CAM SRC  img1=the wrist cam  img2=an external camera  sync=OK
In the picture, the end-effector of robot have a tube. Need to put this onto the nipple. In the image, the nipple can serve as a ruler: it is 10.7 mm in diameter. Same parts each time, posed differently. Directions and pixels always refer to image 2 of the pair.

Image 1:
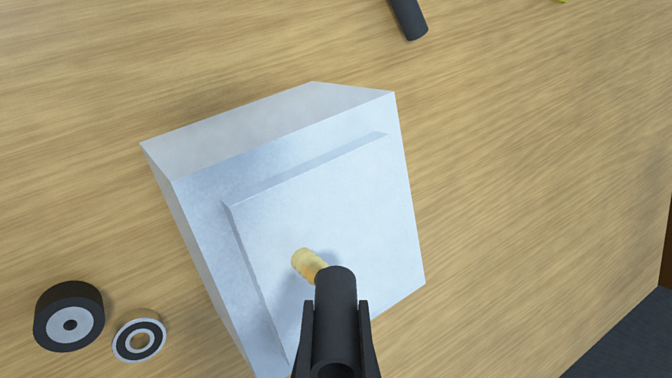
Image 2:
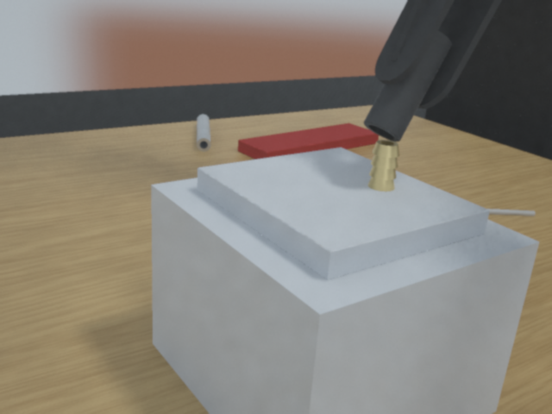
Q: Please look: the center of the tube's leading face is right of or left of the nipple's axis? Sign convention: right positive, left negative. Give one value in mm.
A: -3

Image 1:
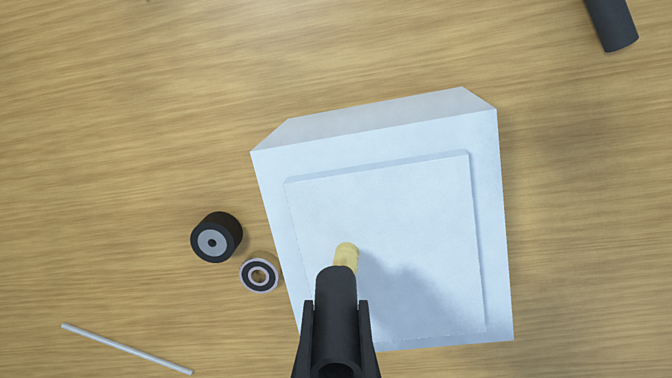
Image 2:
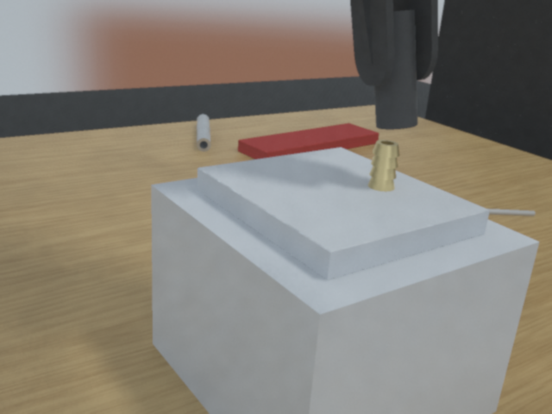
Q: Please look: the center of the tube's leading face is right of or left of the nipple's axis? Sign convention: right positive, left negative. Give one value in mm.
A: +3

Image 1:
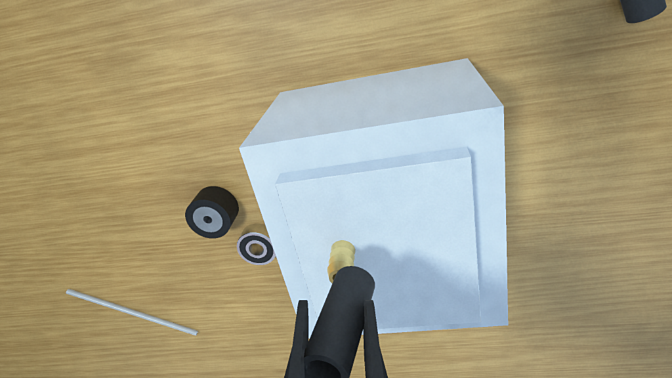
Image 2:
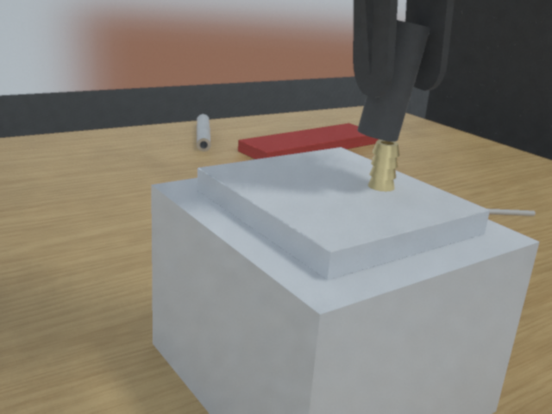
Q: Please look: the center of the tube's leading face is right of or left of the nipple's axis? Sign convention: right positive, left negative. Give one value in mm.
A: -4

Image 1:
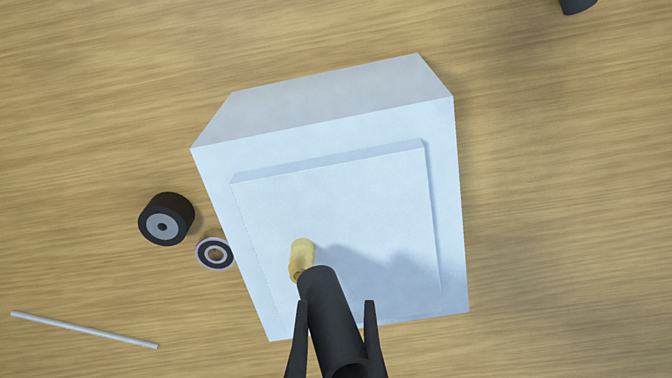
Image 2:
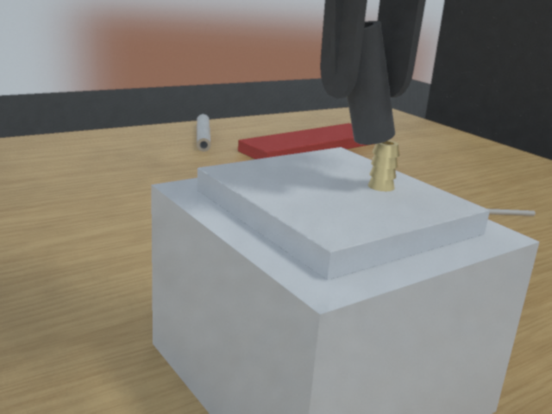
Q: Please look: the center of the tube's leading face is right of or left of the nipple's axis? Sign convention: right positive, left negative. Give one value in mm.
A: -5
